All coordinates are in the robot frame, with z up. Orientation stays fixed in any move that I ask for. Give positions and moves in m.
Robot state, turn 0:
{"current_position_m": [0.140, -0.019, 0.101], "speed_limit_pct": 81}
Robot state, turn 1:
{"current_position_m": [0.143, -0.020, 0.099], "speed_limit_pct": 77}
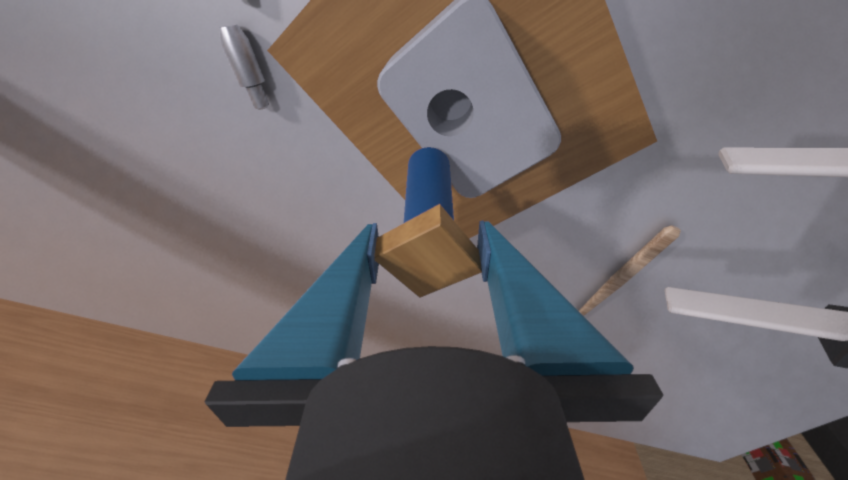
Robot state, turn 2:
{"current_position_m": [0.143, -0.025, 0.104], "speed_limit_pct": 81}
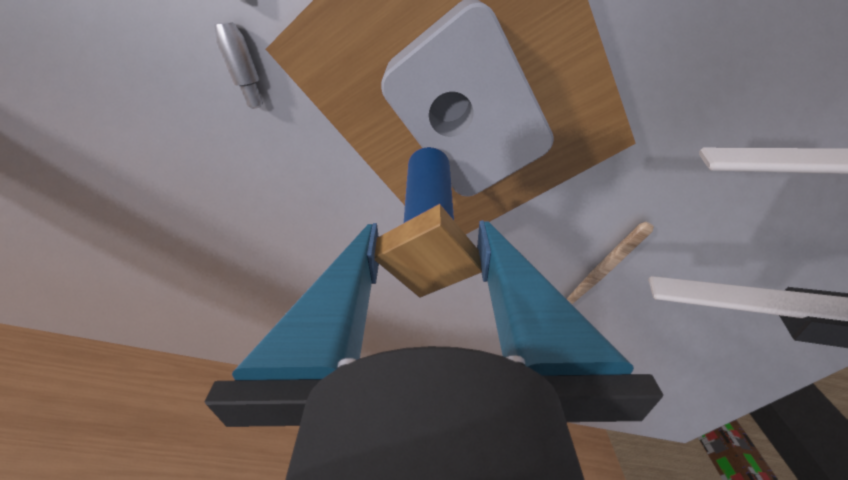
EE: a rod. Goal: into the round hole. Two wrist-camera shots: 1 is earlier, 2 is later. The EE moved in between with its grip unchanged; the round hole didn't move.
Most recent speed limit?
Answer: 81%
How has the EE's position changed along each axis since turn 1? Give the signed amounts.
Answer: [0.000, -0.005, 0.005]
